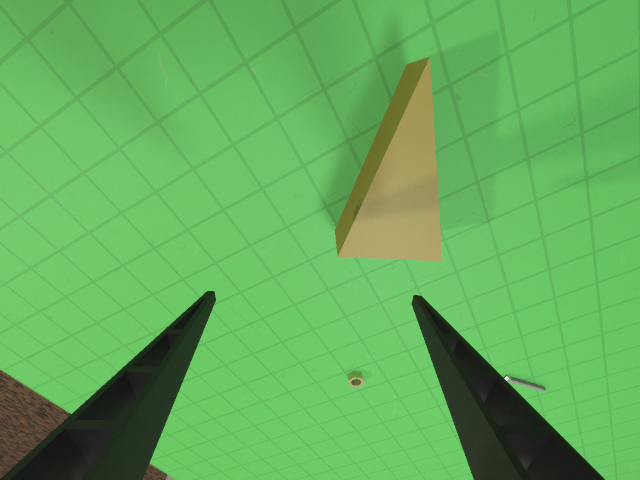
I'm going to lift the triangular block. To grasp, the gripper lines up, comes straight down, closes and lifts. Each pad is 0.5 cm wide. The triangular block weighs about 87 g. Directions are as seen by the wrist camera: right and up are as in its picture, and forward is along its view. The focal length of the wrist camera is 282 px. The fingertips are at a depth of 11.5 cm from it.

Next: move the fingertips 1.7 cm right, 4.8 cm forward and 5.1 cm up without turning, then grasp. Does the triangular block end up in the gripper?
No.

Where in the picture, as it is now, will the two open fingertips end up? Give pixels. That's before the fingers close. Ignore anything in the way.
(275, 189) and (414, 193)

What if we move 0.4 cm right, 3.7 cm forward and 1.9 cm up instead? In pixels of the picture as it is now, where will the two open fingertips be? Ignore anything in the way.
(247, 246) and (396, 249)

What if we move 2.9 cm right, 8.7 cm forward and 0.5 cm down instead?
(301, 278) and (413, 280)

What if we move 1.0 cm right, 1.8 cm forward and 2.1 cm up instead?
(251, 242) and (422, 246)

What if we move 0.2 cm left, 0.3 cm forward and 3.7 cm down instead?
(213, 384) and (405, 387)

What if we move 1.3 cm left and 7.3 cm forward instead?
(236, 273) and (357, 276)

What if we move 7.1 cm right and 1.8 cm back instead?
(405, 306) and (635, 310)
